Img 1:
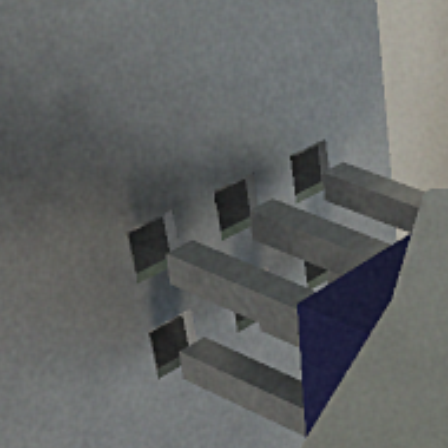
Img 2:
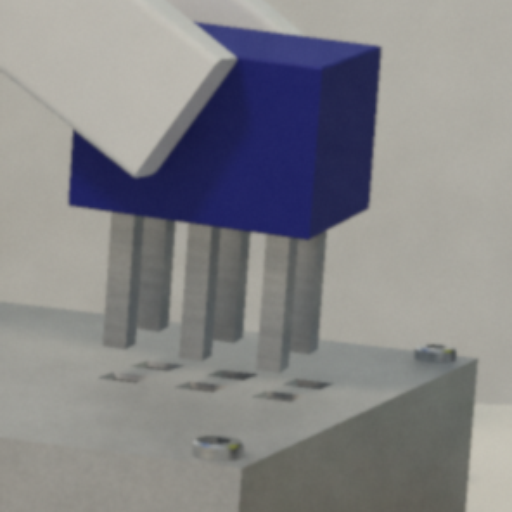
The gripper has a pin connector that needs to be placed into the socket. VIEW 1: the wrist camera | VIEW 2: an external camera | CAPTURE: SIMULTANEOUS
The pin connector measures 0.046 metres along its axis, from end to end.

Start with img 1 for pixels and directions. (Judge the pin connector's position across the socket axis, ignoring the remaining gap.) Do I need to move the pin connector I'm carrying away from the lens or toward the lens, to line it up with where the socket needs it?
I need to move it away from the lens.

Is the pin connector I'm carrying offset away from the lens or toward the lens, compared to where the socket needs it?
It's offset toward the lens.

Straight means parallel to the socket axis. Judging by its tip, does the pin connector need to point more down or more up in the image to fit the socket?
down

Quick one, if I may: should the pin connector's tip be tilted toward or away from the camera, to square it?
Away
